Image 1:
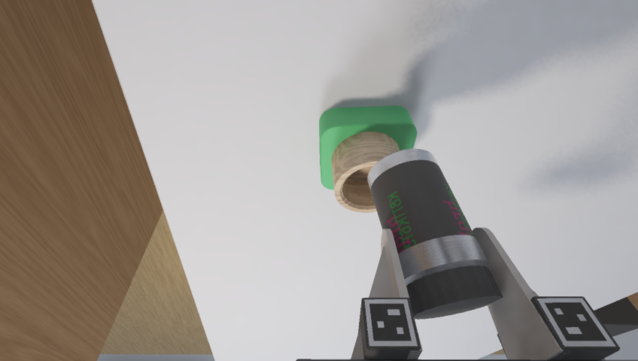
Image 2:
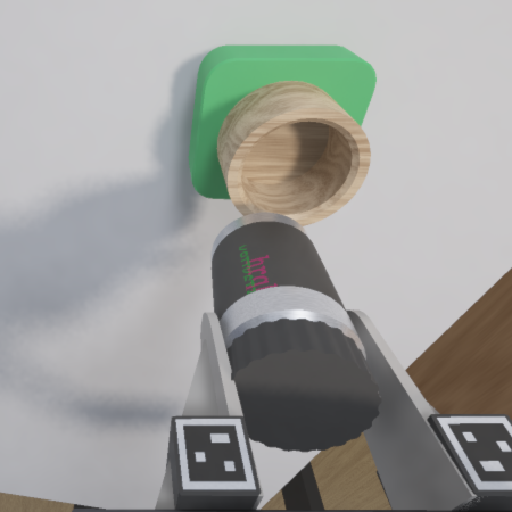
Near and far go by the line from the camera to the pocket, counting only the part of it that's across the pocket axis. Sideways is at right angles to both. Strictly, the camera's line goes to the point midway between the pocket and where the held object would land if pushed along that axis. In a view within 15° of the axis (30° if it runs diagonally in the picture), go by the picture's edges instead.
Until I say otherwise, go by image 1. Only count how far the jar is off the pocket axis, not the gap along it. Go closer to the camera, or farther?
Farther.
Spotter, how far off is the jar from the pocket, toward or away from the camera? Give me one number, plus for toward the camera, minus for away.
+25.6 mm
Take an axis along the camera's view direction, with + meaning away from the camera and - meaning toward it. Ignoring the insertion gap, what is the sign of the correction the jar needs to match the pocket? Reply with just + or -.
+
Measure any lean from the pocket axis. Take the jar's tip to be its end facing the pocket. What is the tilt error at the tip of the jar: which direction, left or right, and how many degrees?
Left, 3°
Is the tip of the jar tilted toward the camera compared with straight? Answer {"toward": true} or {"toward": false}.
{"toward": true}
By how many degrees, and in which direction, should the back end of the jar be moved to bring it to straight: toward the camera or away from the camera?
10°, toward the camera
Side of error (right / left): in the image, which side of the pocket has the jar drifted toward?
Right
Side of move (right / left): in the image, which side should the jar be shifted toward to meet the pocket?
Left
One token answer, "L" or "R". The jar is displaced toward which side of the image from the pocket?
R
